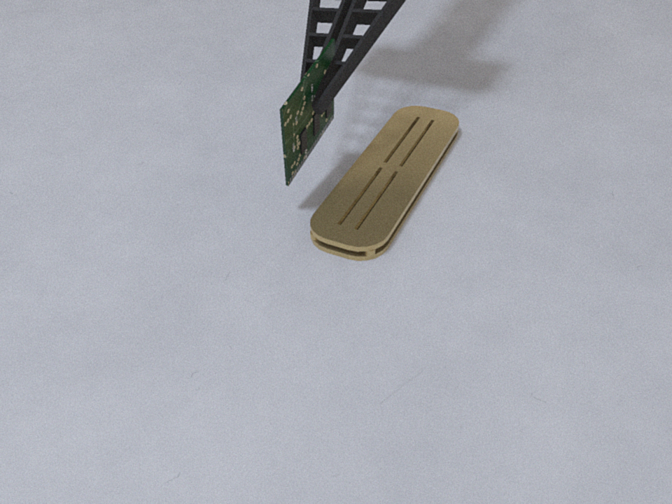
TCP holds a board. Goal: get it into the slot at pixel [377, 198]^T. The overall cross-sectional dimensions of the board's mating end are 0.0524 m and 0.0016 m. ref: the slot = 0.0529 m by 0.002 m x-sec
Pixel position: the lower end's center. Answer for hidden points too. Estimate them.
(310, 150)
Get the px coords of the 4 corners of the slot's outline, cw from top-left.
(394, 171), (398, 172), (358, 229), (354, 228)
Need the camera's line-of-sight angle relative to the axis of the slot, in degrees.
53°
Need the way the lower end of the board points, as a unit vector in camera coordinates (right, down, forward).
[-0.01, 0.55, 0.83]
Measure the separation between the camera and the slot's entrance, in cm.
32.6 cm
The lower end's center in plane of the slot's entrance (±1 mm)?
no
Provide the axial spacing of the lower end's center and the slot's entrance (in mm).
14.4 mm
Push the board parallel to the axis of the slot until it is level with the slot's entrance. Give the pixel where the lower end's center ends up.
(312, 173)
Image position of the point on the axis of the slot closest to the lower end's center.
(377, 175)
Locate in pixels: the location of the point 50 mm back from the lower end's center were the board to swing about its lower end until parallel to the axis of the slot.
(305, 59)
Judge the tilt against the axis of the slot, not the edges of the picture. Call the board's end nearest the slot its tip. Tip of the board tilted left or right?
Left
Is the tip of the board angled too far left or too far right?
Too far left
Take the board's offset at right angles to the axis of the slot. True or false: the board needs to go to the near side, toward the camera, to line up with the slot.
True
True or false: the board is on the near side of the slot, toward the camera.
False
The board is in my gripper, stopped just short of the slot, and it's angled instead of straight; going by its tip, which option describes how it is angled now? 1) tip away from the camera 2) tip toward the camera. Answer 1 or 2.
1
